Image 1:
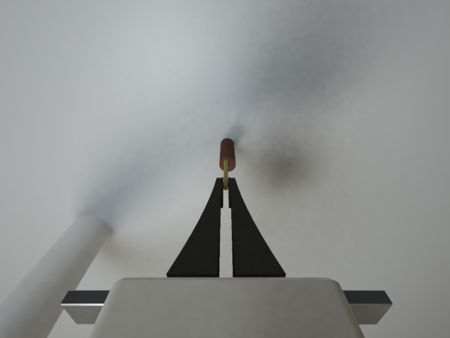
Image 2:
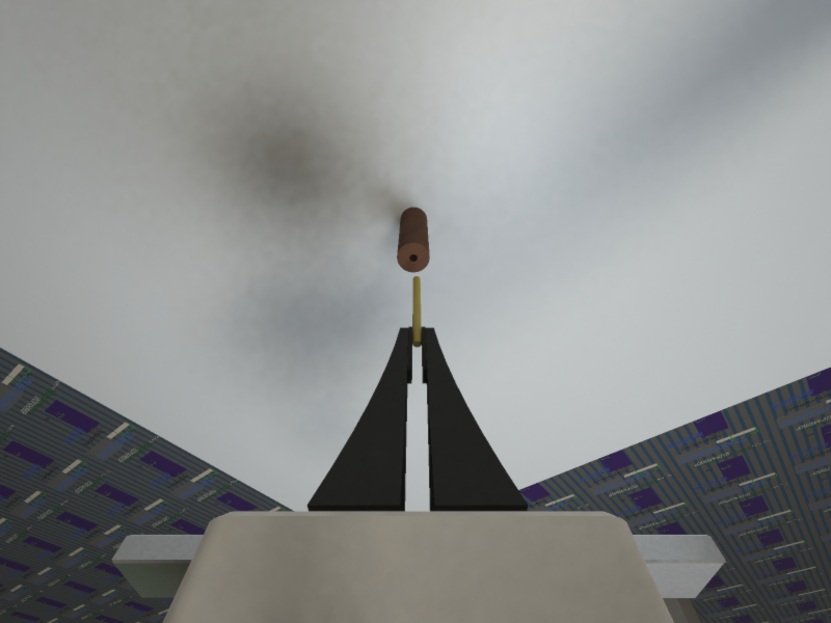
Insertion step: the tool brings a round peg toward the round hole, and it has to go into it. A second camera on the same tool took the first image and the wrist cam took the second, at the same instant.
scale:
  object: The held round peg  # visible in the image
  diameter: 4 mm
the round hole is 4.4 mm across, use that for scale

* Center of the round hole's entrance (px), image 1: [227, 164]
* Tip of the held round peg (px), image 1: [225, 161]
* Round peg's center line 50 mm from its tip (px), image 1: [225, 187]
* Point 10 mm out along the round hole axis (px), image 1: [227, 169]
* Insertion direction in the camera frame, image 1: [0.00, -0.48, 0.88]
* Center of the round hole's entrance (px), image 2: [413, 258]
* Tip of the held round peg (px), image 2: [416, 279]
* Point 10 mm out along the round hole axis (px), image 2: [413, 266]
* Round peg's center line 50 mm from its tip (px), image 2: [417, 341]
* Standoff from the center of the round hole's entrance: 9.0 mm
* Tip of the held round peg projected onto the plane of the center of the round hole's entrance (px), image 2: [416, 271]
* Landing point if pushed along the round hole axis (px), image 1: [225, 157]
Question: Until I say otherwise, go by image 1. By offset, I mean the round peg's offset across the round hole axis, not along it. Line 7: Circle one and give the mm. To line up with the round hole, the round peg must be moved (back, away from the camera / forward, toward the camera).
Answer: Back, away from the camera, 8.0 mm
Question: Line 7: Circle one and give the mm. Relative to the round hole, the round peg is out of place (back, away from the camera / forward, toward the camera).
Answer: Forward, toward the camera, 8.0 mm
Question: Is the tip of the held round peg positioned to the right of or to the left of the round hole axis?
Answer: Left
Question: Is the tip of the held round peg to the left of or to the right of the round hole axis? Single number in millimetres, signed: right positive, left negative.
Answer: -1.7
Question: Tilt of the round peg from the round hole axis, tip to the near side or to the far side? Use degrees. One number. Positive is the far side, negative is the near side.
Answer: +3
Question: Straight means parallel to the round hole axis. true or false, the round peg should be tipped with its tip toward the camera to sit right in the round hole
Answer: true
